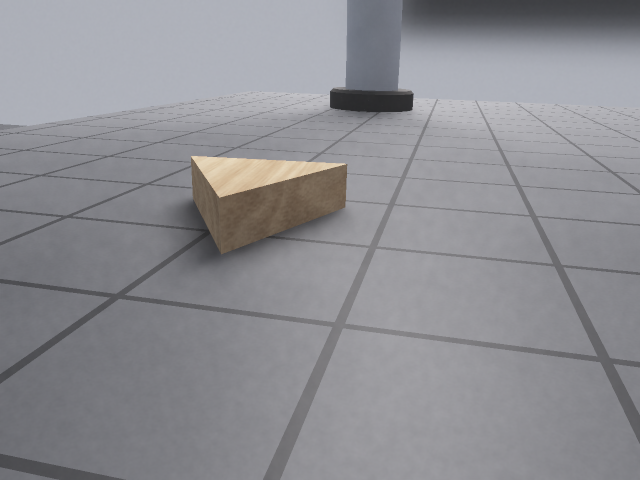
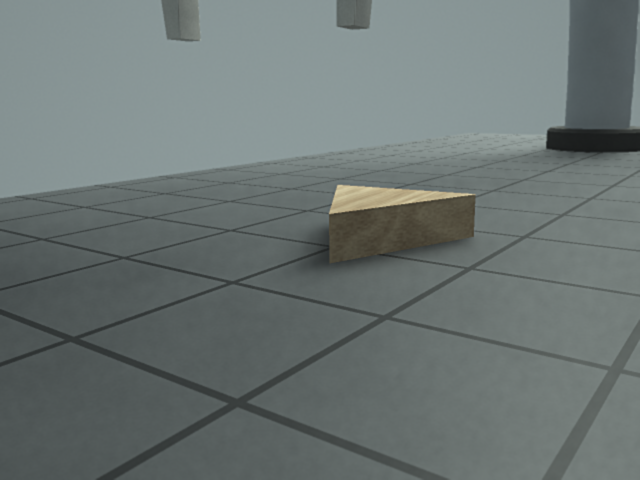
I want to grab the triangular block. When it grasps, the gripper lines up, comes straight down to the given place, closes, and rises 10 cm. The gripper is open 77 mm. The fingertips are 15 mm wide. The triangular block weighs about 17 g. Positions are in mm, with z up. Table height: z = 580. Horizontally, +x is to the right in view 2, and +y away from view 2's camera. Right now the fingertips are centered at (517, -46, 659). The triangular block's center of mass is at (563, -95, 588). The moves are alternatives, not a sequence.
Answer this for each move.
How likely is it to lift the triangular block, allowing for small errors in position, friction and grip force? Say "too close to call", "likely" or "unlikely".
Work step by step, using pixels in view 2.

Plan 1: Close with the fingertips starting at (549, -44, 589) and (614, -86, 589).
Open fingertips: (339, 195) and (510, 209)
Their height above the table: 9 mm
Way in: clear.
Between the pads: nothing. They close 7 mm to the side of it.
Answer: unlikely

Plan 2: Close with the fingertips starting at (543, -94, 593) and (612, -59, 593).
Open fingertips: (327, 205) and (488, 188)
Their height above the table: 13 mm
Way in: a finger hits the triangular block at (333, 200).
Answer: unlikely
